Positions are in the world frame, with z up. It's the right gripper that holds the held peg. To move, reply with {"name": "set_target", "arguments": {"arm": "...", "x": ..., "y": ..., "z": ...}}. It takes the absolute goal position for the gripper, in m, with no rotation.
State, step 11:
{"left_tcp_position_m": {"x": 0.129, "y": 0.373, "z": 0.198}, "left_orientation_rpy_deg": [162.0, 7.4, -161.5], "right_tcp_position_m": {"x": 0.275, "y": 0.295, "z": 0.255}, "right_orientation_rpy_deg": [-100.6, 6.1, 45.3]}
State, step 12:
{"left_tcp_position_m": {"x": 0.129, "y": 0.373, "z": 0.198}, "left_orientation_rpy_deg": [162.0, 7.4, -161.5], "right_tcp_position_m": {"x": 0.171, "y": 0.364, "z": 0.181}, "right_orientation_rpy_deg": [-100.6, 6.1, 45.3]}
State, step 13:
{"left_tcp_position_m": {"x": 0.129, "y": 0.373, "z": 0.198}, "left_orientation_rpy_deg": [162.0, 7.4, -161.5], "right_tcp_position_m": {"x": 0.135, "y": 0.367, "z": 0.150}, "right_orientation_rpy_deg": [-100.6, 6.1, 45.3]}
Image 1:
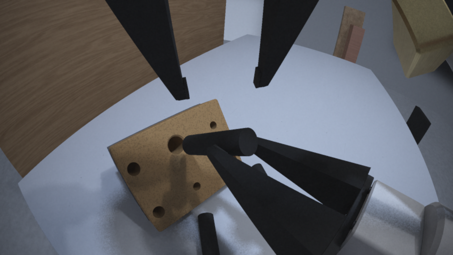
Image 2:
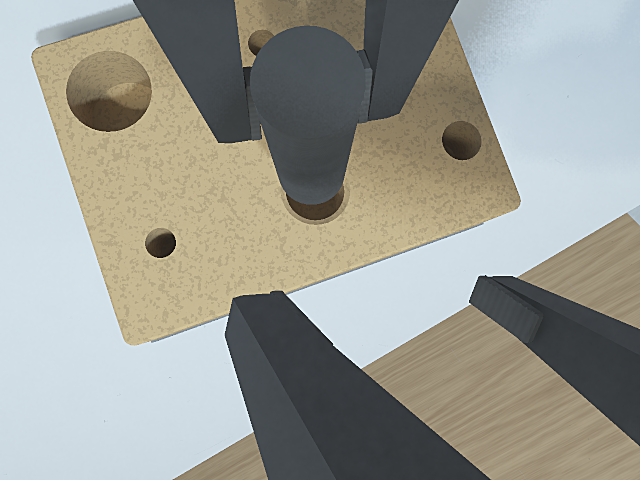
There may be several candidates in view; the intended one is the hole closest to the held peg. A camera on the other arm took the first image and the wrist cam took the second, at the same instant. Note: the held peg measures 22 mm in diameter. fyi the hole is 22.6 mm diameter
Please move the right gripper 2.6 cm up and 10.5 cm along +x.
{"name": "set_target", "arguments": {"arm": "right", "x": 0.240, "y": 0.367, "z": 0.176}}
